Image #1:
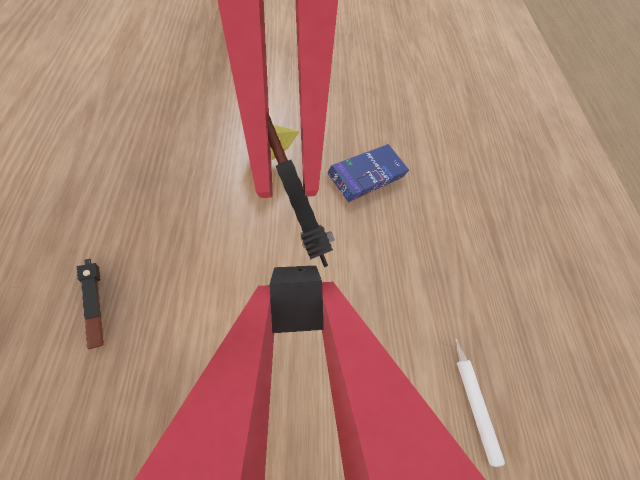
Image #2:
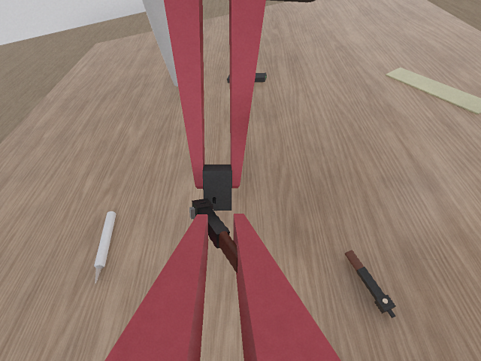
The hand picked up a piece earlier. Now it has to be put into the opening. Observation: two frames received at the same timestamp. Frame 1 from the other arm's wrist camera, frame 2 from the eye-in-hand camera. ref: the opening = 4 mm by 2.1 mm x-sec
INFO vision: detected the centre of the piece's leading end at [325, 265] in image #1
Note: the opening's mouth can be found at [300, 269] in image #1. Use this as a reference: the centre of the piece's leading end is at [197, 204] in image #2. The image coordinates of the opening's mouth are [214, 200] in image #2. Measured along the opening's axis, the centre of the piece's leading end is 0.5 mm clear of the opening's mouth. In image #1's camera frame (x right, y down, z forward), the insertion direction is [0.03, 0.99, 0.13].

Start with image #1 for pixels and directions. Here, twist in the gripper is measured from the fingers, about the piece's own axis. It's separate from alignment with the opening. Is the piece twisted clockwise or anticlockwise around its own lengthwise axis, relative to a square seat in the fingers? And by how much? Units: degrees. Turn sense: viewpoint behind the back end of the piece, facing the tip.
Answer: Unclear from this view: probably between 30.0° clockwise and 10.0° anticlockwise. I'd look again from closer, or from another side.

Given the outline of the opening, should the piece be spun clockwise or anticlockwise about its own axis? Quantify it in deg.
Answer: Can't tell exactly from this view: somewhere between 8.0° clockwise and 31.0° anticlockwise. A closer look or another angle would help.

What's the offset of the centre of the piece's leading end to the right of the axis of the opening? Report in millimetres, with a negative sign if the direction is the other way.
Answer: 9

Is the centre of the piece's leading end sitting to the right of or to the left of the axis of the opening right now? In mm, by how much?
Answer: 9 mm right

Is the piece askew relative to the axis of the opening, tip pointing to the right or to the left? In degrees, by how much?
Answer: 20.4° right

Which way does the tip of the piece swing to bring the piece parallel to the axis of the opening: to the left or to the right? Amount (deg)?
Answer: 20.4° left

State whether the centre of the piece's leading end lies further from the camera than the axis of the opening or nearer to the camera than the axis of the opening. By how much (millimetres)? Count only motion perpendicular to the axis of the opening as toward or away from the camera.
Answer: 3 mm further
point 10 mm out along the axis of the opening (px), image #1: [299, 242]
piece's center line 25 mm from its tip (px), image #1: [299, 203]
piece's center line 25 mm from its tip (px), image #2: [211, 224]
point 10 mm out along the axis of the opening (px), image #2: [213, 207]
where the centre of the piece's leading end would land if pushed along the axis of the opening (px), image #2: [197, 204]
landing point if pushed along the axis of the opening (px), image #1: [326, 267]

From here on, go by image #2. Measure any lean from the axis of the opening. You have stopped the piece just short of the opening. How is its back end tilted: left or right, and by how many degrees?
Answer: Right, 20.3°

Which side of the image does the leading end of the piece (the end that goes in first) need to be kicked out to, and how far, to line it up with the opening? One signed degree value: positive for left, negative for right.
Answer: -20.3°
